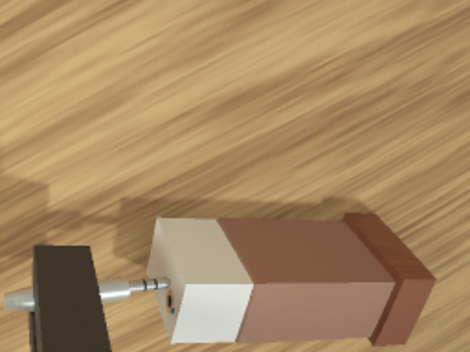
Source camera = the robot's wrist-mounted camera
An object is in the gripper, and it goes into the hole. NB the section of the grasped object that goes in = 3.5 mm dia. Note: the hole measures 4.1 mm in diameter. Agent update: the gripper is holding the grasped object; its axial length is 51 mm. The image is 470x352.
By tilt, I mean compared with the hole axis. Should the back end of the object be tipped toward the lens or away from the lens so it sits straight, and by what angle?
Away from the lens, 3°
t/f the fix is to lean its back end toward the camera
false
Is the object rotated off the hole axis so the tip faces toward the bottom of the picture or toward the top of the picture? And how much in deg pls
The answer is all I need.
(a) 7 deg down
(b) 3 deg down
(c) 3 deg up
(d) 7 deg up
d
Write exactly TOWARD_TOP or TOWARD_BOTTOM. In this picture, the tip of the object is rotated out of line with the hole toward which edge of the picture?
TOWARD_TOP
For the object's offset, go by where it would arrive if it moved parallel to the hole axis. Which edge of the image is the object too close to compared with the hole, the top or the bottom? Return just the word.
top
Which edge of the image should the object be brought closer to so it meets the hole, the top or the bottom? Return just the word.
bottom
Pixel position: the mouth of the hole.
(169, 301)
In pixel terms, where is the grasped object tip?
(168, 282)
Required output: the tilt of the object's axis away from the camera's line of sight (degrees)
69 deg
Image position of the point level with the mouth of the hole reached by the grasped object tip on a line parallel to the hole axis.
(173, 282)
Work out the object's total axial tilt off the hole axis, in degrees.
8 deg
